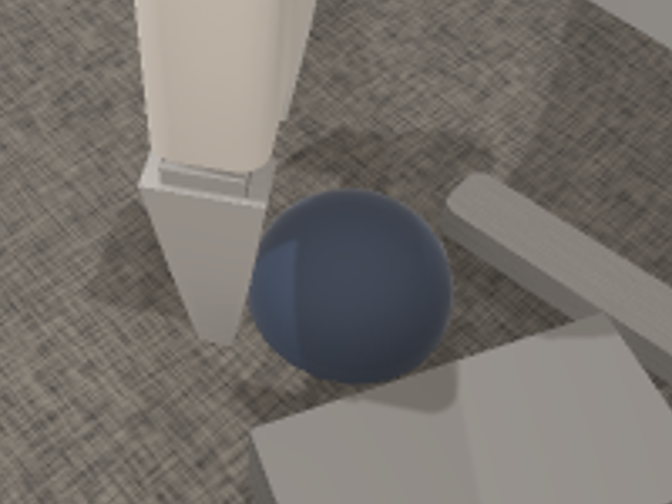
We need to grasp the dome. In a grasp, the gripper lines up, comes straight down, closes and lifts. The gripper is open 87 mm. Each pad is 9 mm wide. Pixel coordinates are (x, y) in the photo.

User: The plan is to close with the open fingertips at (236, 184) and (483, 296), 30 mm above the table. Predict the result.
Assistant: It slips out of the fingers as they lift.
